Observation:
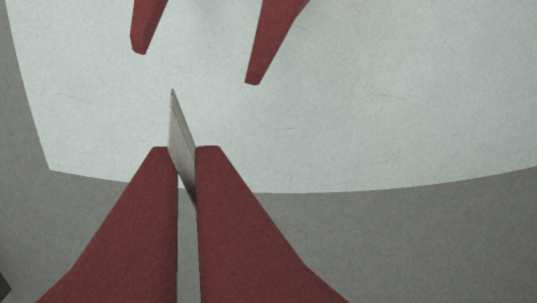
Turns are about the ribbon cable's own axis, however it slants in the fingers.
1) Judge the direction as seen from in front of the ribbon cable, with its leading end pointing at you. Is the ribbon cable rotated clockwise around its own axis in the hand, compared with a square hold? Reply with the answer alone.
yes

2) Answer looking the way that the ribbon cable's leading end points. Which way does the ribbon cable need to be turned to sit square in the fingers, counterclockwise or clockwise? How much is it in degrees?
18 deg clockwise
